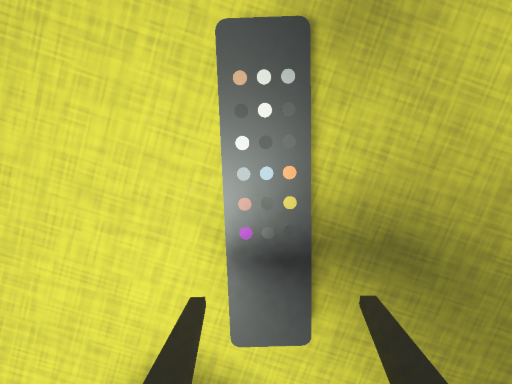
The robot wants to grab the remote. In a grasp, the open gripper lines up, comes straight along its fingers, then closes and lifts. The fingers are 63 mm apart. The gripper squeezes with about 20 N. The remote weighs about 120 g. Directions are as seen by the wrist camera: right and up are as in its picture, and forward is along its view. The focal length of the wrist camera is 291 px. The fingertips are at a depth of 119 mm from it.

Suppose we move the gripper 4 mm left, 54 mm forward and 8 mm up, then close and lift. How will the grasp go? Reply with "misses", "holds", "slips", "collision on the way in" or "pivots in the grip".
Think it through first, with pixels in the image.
Open fingertips: (214, 253) and (320, 252)
Their height above the table: 5 mm
Way in: clear.
The fingers overlap it by 15 mm from their tips.
Width at the pads: 46 mm
Once gripped, the pads press on it head-on.
Weight: about 120 g
Center of mass: (266, 193)
The pads can hold that.
Answer: holds
